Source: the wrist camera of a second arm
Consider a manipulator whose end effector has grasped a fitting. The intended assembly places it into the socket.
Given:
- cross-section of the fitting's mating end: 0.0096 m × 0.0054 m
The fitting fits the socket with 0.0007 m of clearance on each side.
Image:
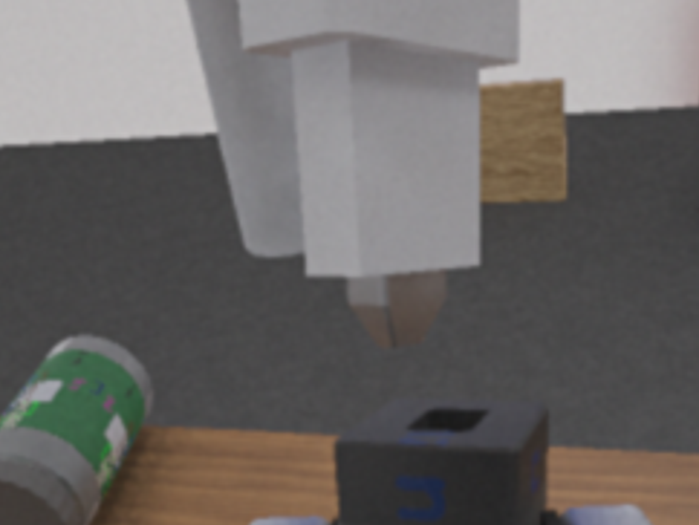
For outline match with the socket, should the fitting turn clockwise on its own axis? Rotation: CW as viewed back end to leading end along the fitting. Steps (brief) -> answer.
Across its leading end, its midline runs from (390, 343) to (408, 345)
Matched to the socket, that would run from (388, 344) to (411, 344)
So it's rolled about 25° clockwise
So: no
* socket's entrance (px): (449, 419)
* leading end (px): (399, 344)
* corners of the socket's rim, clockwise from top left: (402, 430), (430, 408), (491, 409), (470, 432)
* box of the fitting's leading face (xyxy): [376, 341, 422, 348]
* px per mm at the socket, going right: 9.7
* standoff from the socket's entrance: 7.3 mm
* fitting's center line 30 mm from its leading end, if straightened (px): (387, 3)
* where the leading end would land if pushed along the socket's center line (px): (402, 415)
